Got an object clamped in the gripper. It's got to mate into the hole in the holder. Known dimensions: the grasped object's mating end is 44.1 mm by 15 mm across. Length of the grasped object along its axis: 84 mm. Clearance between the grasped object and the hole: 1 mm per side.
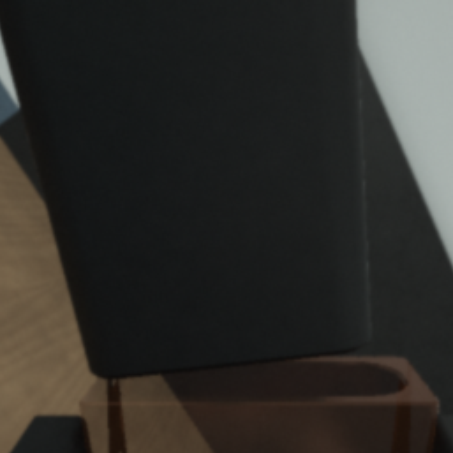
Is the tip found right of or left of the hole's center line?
Left

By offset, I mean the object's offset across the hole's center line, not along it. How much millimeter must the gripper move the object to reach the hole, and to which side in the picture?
4.7 mm to the right

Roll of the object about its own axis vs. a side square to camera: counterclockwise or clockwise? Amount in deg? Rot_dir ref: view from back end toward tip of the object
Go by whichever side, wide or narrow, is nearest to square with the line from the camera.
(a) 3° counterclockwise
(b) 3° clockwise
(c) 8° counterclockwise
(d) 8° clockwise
d

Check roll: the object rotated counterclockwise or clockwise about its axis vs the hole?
Clockwise

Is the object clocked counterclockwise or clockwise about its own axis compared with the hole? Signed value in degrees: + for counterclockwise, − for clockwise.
-3

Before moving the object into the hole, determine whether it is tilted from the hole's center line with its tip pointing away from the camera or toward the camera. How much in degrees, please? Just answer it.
Toward, 1°

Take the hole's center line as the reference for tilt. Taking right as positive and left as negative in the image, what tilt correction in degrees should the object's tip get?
-7°

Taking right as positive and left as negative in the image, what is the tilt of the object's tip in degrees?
7°

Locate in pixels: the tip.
(229, 355)

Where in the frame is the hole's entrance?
(259, 377)

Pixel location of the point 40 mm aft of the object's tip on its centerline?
(182, 50)

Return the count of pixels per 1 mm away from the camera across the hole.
2.0

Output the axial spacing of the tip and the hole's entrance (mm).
3.6 mm

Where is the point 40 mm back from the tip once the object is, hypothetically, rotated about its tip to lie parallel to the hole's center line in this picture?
(222, 46)

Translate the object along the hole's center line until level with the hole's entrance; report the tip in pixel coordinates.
(230, 377)

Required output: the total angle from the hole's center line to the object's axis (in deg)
7°
